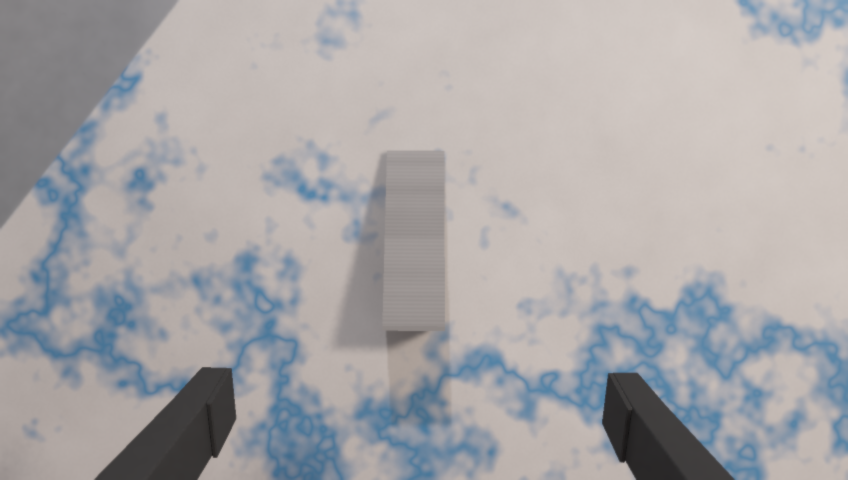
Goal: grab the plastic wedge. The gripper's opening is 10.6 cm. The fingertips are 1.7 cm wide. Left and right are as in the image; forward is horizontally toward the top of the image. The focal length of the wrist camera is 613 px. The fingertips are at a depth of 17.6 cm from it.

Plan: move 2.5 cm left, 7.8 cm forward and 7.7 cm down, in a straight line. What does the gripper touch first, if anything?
Nothing

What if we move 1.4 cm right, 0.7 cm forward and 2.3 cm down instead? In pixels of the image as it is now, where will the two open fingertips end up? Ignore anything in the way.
(298, 357) and (624, 361)

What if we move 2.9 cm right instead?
(335, 393) and (704, 397)

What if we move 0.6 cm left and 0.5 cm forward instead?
(214, 376) and (584, 381)

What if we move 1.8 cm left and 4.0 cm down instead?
(217, 368) and (519, 372)

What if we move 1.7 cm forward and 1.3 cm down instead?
(247, 329) and (591, 333)

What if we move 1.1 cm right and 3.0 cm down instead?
(294, 373) and (610, 377)
